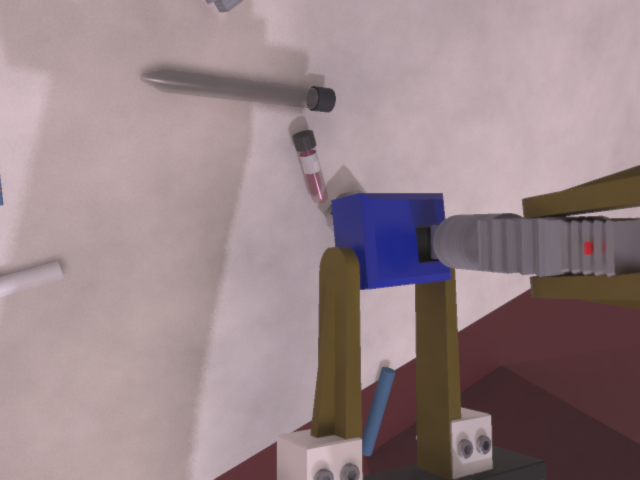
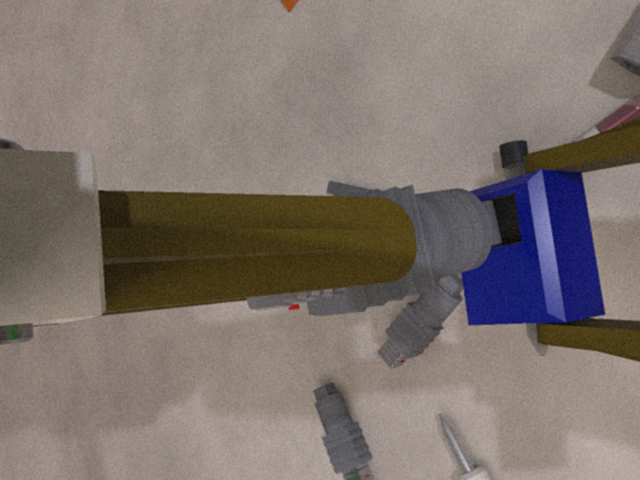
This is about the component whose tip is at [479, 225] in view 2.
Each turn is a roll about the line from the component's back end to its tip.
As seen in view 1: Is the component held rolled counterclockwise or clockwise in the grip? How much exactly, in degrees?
0°
